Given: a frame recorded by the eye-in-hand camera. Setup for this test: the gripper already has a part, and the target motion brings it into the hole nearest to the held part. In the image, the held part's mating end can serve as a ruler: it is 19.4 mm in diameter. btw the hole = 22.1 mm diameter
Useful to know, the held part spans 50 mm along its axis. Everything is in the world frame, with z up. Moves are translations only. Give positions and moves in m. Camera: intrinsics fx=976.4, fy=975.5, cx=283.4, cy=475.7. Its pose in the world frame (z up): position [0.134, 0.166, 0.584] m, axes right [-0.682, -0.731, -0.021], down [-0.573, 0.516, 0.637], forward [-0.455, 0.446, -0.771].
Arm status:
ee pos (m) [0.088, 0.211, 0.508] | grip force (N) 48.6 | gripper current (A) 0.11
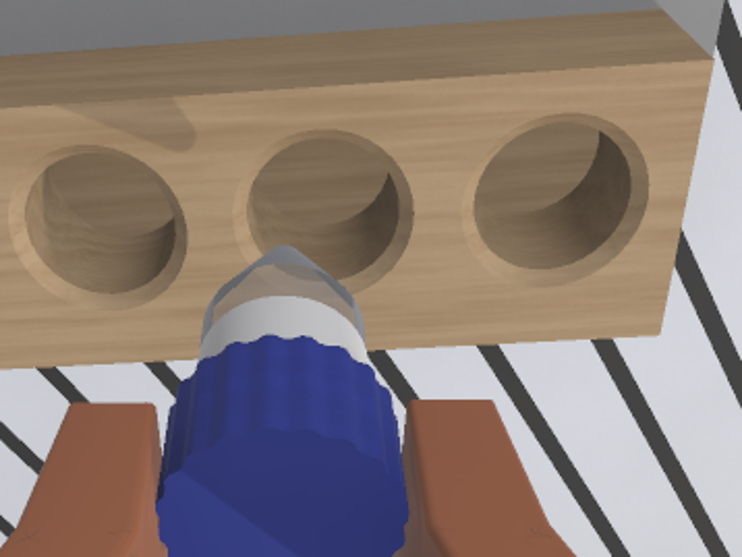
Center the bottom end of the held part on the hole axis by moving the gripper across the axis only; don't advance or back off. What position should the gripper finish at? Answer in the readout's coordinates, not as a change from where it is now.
[0.084, 0.207, 0.508]
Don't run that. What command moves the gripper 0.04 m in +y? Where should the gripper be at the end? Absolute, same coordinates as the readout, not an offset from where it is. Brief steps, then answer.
Now at [0.088, 0.211, 0.508]
Move by [0.000, 0.040, 0.000]
x: 0.088 + 0.000 = 0.088
y: 0.211 + 0.040 = 0.251
z: 0.508 + 0.000 = 0.508
So: [0.088, 0.251, 0.508]
